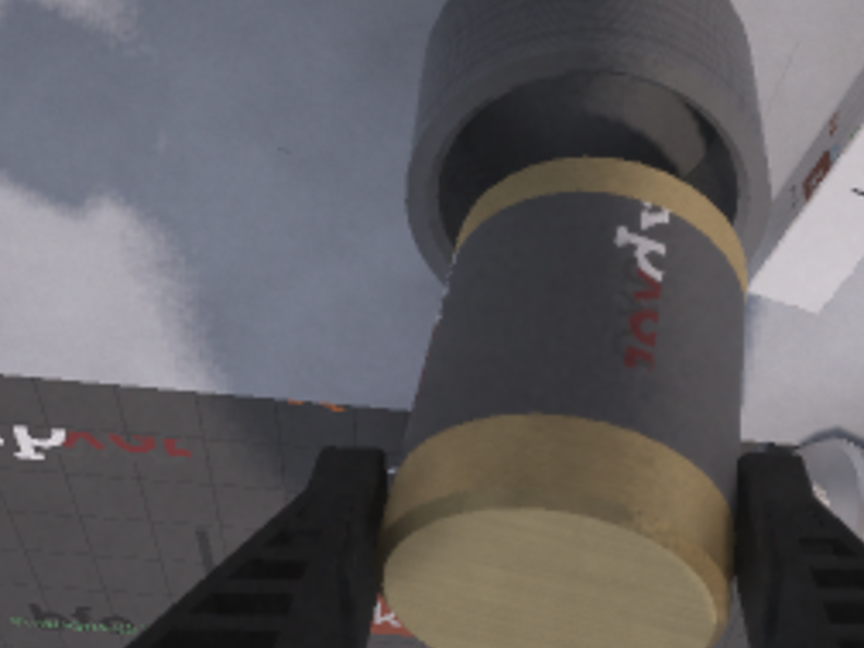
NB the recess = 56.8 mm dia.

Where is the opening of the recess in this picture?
(587, 212)
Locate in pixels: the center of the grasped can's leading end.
(601, 269)
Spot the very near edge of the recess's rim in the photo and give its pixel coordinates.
(586, 80)
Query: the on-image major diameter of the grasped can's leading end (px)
267 px
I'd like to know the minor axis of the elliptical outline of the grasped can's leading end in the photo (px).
200 px
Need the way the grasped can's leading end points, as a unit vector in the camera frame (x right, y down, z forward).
[0.12, -0.78, 0.61]
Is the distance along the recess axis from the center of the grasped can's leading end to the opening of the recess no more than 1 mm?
No
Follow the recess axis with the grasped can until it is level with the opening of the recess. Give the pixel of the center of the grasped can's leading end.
(600, 209)
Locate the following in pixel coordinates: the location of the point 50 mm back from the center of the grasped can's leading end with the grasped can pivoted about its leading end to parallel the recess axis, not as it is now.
(603, 489)
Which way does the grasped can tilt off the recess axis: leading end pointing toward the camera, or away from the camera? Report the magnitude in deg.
Toward, 0.5°
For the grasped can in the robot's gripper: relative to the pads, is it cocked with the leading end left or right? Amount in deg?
Right, 6.5°
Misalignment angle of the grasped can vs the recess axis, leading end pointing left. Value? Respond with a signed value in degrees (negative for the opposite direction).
-6.6
